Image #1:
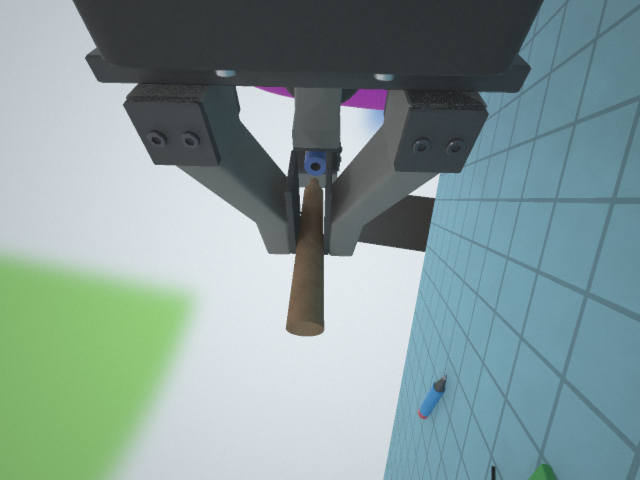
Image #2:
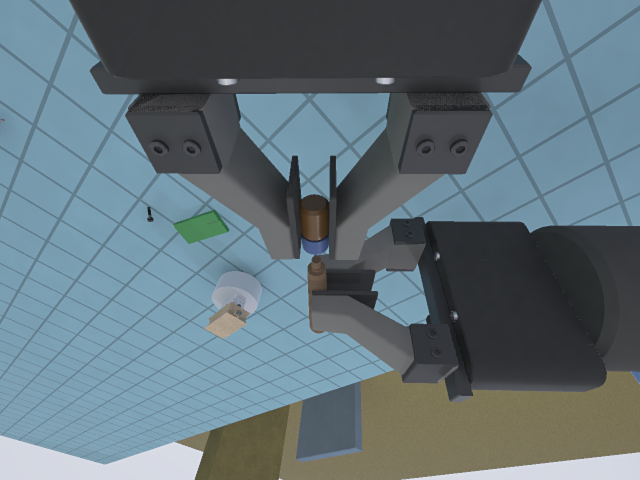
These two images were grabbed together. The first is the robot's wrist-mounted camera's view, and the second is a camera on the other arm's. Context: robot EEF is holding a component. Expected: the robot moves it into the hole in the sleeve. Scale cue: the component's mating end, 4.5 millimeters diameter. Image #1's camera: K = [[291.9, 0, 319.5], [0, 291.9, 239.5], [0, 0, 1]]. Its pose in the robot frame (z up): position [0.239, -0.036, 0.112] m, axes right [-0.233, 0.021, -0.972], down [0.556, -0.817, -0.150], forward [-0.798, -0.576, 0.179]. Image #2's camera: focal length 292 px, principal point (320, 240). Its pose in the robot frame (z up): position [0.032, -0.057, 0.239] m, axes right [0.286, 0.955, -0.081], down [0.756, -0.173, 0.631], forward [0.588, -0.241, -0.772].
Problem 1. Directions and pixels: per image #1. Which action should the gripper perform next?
It's lined up and straight, so slide it straight in.
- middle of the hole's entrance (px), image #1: (315, 166)
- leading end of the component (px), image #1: (314, 181)
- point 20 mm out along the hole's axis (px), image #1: (313, 194)
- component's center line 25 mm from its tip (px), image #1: (311, 221)
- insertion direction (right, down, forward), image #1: [0.03, -0.78, 0.62]
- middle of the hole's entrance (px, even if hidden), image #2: (315, 244)
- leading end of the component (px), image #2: (316, 259)
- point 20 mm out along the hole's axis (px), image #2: (316, 270)
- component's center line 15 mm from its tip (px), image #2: (316, 277)
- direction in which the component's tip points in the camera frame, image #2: [-0.01, -0.63, -0.77]
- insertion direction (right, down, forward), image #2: [-0.01, -0.63, -0.77]
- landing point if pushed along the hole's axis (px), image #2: (315, 244)
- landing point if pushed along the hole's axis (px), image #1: (315, 166)
